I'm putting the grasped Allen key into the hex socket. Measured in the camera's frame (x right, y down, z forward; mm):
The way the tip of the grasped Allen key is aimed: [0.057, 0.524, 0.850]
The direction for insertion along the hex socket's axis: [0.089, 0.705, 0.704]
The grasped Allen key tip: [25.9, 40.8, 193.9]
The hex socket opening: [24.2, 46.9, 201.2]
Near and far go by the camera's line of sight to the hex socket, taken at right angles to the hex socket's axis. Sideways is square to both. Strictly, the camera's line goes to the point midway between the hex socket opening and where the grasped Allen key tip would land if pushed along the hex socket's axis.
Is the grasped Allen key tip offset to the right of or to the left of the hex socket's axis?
right

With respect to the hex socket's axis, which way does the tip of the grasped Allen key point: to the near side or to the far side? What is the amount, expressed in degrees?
far side, 13 degrees

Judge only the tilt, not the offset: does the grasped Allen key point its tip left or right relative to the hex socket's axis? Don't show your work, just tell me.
left

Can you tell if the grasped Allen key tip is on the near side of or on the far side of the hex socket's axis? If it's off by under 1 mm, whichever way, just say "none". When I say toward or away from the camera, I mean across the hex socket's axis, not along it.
none
